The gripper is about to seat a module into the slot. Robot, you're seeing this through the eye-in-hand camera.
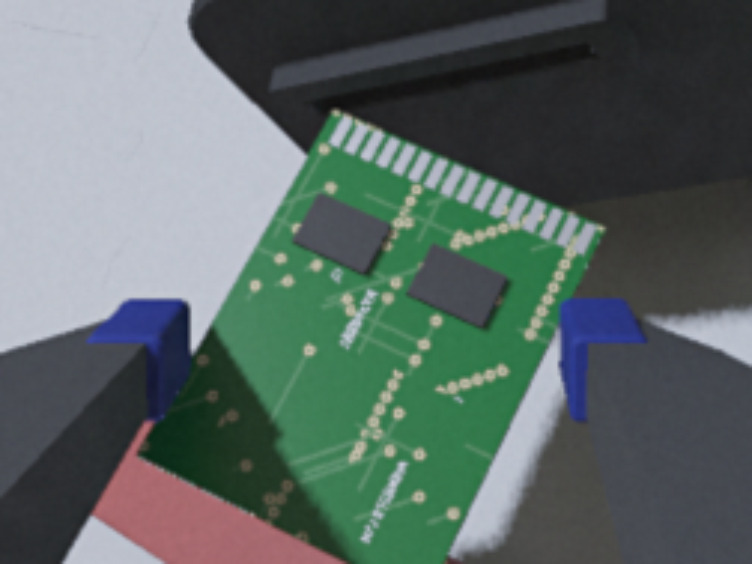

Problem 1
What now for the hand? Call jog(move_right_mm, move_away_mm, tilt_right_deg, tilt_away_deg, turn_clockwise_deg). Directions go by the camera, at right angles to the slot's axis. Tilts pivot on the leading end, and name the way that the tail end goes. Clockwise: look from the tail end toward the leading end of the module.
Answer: jog(-3.5, -6.7, 20, -10, -27)
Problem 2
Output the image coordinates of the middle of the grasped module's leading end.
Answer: [467, 169]
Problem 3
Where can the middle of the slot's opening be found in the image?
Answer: [446, 81]
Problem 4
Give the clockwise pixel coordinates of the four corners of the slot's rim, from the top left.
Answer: [307, 102], [586, 44], [596, 59], [319, 115]
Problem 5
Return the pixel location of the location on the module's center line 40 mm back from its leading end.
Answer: [294, 494]
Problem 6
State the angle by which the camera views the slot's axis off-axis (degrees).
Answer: 55°
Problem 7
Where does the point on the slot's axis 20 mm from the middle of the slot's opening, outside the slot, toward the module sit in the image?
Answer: [425, 239]
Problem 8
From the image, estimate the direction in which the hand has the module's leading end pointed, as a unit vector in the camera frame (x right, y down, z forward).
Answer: [0.44, -0.82, 0.36]
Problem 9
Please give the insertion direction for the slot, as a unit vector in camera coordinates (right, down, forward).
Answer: [0.11, -0.84, 0.54]
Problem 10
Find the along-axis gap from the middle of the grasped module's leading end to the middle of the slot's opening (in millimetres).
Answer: 7 mm
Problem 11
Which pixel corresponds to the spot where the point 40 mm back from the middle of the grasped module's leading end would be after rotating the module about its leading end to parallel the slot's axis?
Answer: [424, 517]
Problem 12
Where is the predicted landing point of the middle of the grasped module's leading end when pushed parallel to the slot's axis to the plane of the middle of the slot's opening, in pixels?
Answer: [473, 118]
